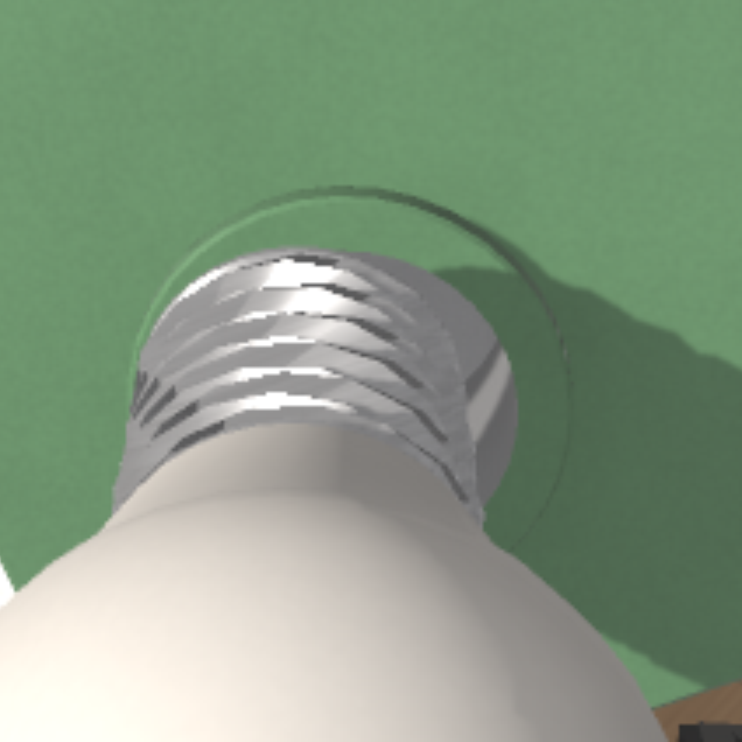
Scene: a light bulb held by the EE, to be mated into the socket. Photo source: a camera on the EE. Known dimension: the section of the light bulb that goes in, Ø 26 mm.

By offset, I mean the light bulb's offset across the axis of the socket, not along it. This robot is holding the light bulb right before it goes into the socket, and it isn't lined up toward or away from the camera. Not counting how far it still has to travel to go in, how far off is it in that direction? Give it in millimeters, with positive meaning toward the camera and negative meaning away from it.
+5.7 mm

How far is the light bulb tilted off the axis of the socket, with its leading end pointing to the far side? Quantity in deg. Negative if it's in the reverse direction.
-5

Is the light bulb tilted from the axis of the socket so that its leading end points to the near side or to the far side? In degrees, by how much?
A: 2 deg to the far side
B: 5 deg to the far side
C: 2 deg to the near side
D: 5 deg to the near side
D

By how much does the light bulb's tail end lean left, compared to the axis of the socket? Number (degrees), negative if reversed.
-4

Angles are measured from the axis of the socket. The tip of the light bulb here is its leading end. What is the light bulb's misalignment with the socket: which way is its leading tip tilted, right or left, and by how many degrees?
Left, 4 degrees

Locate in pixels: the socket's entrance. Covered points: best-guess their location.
(348, 410)

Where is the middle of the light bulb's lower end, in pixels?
(299, 388)

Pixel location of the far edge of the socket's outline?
(329, 563)

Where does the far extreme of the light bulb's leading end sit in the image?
(282, 521)

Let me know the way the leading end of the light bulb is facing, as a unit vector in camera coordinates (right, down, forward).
[0.02, -0.27, 0.96]

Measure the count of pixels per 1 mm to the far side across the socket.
11.4

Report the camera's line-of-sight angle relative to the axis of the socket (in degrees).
26 deg

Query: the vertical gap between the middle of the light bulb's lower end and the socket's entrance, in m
0.0091 m

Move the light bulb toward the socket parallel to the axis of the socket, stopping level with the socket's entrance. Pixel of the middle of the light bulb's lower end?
(307, 338)

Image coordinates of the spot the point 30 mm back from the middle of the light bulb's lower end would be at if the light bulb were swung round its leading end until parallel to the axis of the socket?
(267, 601)
